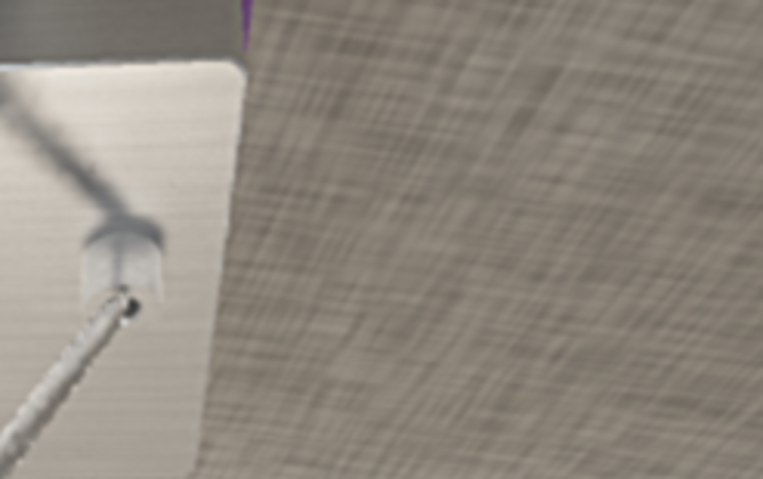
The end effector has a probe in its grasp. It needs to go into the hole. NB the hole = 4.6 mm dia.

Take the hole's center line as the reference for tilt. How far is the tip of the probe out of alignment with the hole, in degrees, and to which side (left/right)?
26 degrees, right
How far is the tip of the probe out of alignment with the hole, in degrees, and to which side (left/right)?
26 degrees, right
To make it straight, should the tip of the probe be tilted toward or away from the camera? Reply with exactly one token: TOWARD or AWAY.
TOWARD
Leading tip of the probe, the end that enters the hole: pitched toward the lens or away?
Away
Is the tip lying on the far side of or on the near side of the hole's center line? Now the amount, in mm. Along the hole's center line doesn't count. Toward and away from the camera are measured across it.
Near side, 3 mm
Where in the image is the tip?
(126, 295)
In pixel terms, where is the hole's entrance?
(122, 311)
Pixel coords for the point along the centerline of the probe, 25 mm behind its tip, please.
(35, 415)
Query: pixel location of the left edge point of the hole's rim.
(104, 312)
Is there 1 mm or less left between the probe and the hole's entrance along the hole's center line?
Yes
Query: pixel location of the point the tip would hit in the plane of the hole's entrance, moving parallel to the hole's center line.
(126, 293)
